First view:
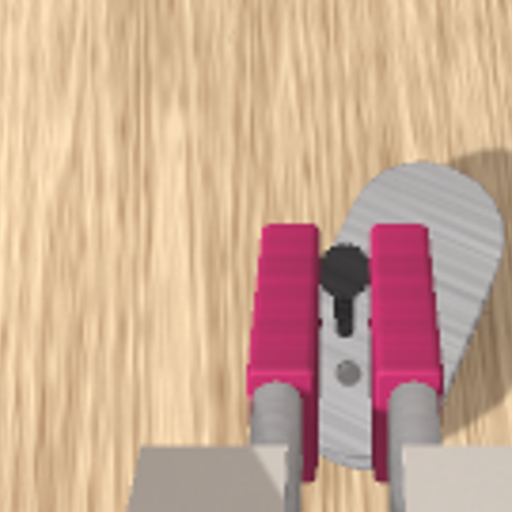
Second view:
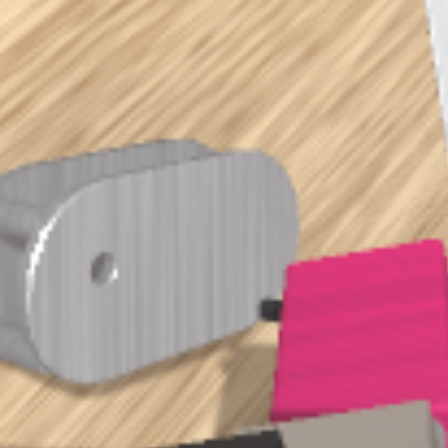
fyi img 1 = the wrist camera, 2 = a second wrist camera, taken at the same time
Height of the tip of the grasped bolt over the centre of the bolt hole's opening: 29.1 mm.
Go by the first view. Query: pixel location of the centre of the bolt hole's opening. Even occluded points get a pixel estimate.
[348, 372]

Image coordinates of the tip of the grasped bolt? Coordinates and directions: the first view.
[344, 329]

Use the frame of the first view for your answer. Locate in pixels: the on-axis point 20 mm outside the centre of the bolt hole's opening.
[345, 346]

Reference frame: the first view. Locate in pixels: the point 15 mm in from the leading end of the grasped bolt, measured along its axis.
[344, 291]

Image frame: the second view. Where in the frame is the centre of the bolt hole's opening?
[103, 269]

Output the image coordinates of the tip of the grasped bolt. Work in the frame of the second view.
[263, 309]

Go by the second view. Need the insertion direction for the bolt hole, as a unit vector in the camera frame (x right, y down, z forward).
[-0.81, -0.10, 0.58]

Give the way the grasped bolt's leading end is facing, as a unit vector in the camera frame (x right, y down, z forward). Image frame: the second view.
[-0.87, -0.07, 0.49]

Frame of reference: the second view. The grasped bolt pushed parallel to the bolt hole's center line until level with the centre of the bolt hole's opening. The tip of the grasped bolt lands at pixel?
[106, 268]

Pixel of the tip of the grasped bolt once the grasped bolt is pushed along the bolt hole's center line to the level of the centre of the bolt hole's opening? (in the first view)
[349, 370]

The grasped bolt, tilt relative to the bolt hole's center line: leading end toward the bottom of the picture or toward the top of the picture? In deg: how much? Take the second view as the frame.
Hard to tell from this view: somewhere between 24° up and 43° down. A closer look or another angle would help.

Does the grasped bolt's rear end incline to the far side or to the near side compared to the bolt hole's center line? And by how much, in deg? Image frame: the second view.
Hard to tell from this view: probably between 41° to the near side and 26° to the far side. I'd look again from closer, or from another side.

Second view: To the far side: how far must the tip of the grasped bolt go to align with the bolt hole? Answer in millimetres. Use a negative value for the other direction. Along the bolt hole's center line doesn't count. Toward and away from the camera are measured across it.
-0.4

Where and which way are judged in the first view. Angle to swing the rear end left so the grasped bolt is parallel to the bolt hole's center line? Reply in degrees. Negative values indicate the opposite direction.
2
